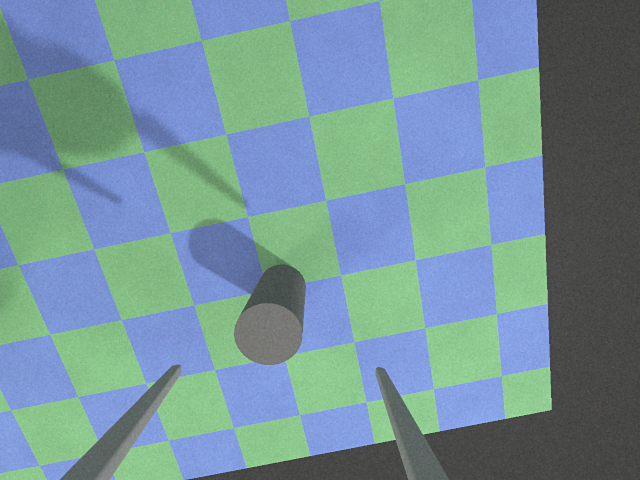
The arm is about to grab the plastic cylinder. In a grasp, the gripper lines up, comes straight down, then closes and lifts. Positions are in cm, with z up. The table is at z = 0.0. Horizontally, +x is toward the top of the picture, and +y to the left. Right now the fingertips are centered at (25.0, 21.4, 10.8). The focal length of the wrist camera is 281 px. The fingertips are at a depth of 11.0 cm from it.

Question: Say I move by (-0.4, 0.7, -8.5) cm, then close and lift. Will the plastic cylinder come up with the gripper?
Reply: Yes
